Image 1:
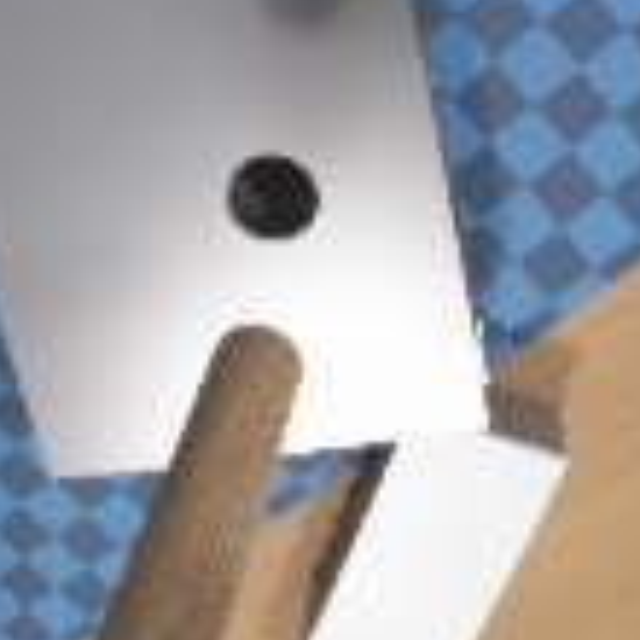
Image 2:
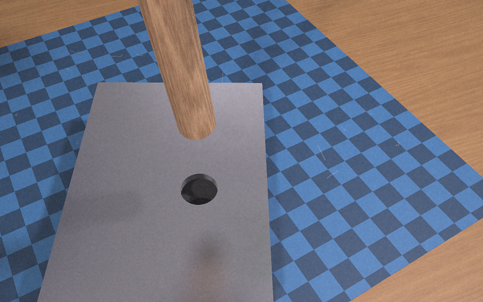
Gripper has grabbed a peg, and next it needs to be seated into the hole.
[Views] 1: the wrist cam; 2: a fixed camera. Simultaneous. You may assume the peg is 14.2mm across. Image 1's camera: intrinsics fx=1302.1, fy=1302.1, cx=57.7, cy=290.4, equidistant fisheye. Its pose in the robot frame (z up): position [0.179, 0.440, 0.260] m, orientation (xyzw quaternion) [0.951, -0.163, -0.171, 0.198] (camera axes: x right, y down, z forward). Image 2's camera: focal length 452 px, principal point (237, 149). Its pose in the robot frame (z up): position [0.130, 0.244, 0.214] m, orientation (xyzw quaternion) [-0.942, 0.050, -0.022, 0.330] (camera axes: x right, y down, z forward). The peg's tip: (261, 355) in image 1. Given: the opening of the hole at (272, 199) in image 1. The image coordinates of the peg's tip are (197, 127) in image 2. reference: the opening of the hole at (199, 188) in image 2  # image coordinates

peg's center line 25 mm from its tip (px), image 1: (226, 456)
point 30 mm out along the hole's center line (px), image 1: (251, 266)
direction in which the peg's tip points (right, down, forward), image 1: [0.32, -0.52, 0.80]
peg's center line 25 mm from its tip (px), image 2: (186, 82)
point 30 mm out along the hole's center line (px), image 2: (194, 148)
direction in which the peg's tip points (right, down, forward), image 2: [0.08, 0.55, 0.83]
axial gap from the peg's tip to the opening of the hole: 50.5 mm
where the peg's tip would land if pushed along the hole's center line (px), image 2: (204, 199)
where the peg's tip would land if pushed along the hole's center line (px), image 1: (294, 226)
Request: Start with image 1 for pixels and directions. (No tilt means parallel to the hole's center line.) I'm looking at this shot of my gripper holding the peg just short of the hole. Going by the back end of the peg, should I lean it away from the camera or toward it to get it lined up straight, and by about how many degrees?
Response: Toward the camera, 7°
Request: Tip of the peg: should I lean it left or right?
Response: Left.
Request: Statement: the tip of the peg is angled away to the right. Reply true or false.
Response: true
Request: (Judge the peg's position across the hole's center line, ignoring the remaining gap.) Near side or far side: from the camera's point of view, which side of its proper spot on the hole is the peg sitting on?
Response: Far side
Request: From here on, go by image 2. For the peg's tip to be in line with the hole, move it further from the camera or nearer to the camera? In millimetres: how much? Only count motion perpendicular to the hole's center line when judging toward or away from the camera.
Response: 6.4 mm further
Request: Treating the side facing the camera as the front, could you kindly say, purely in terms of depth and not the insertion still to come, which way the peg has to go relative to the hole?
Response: Toward the back
